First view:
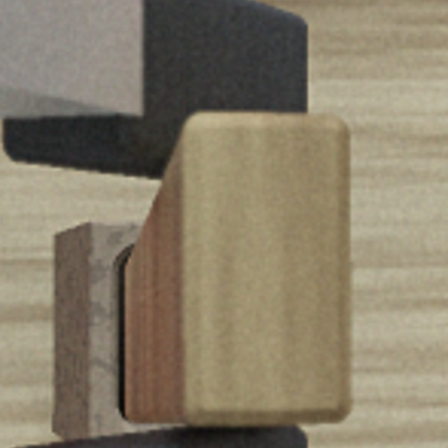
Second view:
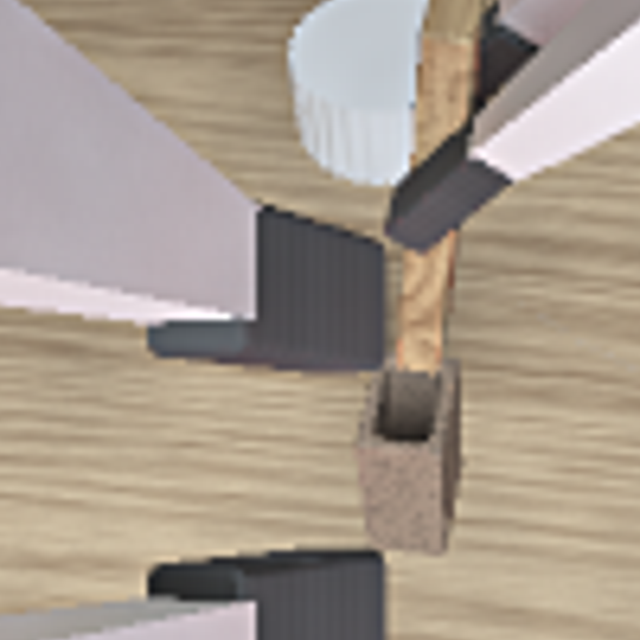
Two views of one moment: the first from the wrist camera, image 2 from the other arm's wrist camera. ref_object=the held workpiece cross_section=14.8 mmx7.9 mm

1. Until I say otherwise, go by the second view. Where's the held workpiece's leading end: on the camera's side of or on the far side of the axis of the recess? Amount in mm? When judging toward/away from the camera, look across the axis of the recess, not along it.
Camera's side, 1 mm

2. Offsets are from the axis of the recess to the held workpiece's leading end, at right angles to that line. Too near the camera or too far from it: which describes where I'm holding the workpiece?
Too near the camera.

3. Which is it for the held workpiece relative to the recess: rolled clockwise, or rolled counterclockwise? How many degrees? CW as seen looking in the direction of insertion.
Counterclockwise, 0.1°

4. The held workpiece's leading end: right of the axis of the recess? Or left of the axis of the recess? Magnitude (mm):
Right, 4 mm

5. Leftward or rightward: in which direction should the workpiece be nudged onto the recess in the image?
Leftward

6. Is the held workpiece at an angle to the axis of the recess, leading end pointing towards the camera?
No

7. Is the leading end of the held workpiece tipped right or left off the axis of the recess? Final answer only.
Left

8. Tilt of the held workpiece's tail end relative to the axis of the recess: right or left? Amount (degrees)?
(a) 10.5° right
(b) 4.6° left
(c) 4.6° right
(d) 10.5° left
c
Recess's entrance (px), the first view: (174, 338)
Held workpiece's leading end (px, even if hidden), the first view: (168, 342)
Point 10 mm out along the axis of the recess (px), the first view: (190, 340)
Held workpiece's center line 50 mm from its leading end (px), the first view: (208, 312)
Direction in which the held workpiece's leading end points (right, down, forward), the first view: [-0.14, 0.06, 0.99]
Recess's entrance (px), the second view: (408, 400)
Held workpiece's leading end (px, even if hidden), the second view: (423, 340)
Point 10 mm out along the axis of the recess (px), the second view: (405, 371)
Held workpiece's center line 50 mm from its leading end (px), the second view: (438, 174)
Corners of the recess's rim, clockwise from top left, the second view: (388, 360), (443, 367), (428, 442), (371, 435)
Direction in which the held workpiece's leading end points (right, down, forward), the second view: [-0.04, 0.47, 0.88]
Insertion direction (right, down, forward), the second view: [0.04, 0.54, 0.84]
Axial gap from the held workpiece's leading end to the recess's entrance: 21 mm
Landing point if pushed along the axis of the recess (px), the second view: (426, 403)
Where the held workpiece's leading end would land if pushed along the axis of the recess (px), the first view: (137, 338)
